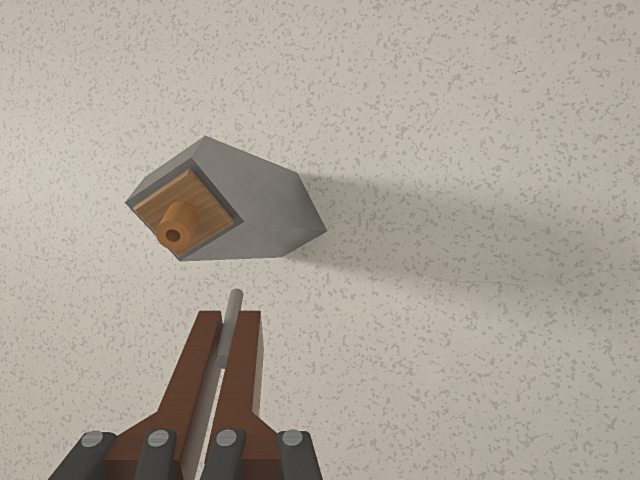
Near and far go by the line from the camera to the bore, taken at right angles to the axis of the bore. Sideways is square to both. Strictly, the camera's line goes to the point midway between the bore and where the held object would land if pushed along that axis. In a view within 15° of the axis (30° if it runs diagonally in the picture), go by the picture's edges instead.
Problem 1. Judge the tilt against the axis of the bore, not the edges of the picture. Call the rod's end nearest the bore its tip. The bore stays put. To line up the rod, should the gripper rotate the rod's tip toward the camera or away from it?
Rotate the tip 8° toward the camera.

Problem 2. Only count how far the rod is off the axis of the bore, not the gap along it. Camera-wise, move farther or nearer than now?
Nearer

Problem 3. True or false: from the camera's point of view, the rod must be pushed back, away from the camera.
False

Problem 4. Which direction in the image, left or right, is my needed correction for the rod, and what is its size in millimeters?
Left, 28.6 mm

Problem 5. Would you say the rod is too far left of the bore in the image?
No
